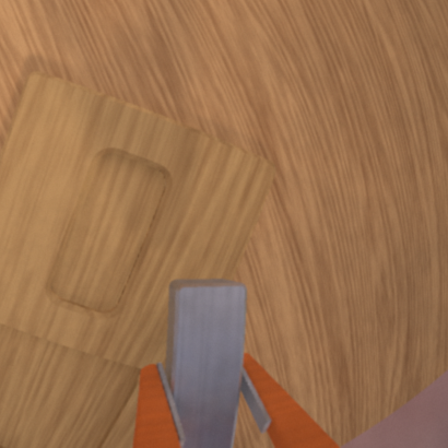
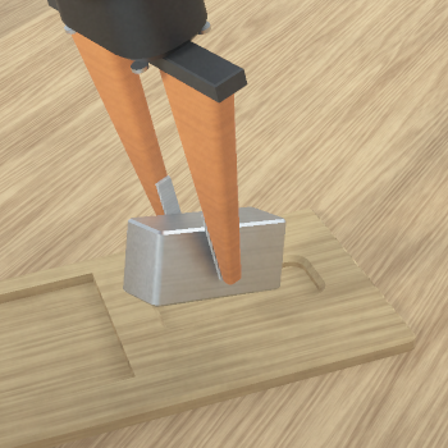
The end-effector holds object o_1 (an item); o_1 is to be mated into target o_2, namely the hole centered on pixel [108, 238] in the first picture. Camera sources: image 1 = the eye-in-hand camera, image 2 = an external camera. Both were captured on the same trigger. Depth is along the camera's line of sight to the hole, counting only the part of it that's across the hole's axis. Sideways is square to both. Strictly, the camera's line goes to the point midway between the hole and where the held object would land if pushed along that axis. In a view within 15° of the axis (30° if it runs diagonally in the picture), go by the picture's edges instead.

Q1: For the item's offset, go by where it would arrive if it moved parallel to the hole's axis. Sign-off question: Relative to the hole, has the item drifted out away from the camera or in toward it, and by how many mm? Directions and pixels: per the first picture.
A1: Out away from the camera, 41.8 mm
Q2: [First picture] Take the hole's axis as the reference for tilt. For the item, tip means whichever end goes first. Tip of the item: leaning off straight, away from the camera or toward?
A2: Away
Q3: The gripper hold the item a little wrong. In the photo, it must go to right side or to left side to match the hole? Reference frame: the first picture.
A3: Left side
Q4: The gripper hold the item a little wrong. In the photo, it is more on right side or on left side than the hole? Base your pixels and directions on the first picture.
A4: Right side
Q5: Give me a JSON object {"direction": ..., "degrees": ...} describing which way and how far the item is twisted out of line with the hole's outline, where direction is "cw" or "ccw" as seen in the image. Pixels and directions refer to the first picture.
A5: {"direction": "ccw", "degrees": 20}
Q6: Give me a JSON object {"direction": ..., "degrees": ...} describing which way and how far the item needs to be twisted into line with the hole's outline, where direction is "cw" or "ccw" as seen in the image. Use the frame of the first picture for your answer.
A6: {"direction": "cw", "degrees": 20}
